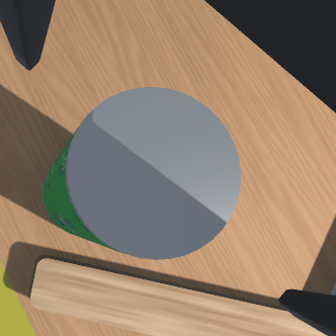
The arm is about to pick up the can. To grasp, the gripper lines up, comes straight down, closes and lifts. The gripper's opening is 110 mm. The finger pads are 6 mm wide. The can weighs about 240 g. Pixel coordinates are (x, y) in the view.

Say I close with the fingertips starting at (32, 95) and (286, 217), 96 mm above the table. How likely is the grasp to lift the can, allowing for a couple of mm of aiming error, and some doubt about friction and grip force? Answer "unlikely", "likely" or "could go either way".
could go either way
